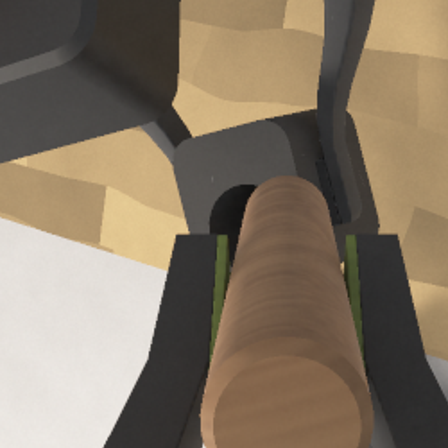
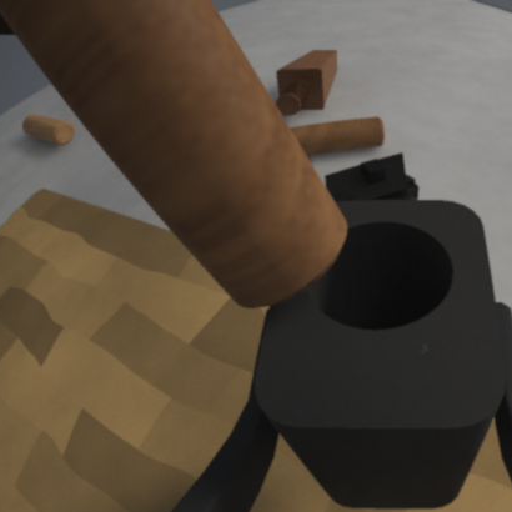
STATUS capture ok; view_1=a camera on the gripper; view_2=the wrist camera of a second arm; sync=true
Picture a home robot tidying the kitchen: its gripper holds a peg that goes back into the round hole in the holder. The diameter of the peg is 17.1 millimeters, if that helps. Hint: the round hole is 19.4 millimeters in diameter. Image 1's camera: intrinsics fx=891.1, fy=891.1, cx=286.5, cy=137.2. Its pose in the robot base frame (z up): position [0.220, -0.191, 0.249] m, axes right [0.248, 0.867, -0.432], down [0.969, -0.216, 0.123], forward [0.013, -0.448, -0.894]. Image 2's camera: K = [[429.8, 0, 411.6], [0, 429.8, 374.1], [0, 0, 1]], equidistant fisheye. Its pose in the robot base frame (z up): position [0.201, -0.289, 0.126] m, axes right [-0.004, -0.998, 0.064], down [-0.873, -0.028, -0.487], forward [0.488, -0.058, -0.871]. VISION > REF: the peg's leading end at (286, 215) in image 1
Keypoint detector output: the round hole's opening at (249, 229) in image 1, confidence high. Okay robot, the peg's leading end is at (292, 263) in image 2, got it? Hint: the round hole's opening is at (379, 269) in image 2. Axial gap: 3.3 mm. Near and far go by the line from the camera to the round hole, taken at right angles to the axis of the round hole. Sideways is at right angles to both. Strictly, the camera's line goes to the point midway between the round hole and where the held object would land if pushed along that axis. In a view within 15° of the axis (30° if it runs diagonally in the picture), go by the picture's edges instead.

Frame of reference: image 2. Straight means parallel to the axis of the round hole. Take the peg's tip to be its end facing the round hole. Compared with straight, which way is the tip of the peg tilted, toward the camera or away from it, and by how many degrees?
Toward the camera, 12.1°
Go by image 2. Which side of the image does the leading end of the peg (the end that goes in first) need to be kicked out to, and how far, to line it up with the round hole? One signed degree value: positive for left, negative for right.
18.8°
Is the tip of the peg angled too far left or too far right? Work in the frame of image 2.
Too far right
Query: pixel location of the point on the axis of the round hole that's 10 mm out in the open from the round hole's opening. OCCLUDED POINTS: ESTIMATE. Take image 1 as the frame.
(229, 238)
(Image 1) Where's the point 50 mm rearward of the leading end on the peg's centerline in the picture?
(286, 285)
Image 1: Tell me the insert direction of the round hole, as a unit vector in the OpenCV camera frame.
[0.38, -0.10, 0.92]
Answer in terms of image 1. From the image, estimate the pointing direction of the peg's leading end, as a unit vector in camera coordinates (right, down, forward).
[0.00, -0.12, 0.99]
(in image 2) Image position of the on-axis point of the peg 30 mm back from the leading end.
(147, 65)
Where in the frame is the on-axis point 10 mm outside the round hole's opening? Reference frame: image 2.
(374, 211)
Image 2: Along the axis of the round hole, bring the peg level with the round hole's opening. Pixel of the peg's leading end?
(297, 280)
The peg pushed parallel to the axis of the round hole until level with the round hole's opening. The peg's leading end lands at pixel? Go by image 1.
(292, 212)
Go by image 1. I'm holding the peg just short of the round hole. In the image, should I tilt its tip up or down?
Down
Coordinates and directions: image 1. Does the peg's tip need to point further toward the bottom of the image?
Yes
